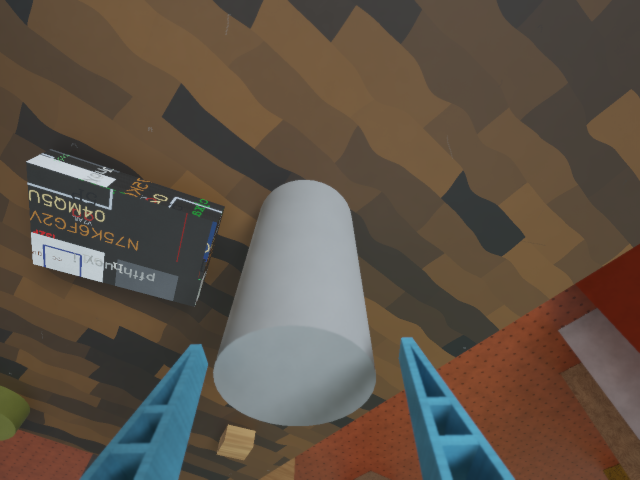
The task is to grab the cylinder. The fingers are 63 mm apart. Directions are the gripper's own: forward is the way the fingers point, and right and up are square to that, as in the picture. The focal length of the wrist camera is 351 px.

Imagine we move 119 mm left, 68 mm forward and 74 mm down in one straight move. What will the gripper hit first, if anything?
The cylinder

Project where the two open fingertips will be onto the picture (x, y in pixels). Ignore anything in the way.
(68, 348) and (171, 345)

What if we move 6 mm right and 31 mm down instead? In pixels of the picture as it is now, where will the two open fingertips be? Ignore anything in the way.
(240, 409) and (410, 404)

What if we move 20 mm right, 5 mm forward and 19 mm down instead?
(275, 375) and (449, 369)

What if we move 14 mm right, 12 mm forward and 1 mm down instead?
(255, 327) and (434, 321)

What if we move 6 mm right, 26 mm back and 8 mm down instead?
(208, 449) and (438, 444)

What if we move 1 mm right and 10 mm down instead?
(215, 374) and (401, 368)

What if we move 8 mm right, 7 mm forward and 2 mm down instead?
(234, 340) and (418, 334)

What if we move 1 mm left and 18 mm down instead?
(213, 388) and (392, 383)

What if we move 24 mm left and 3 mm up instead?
(129, 351) and (324, 345)
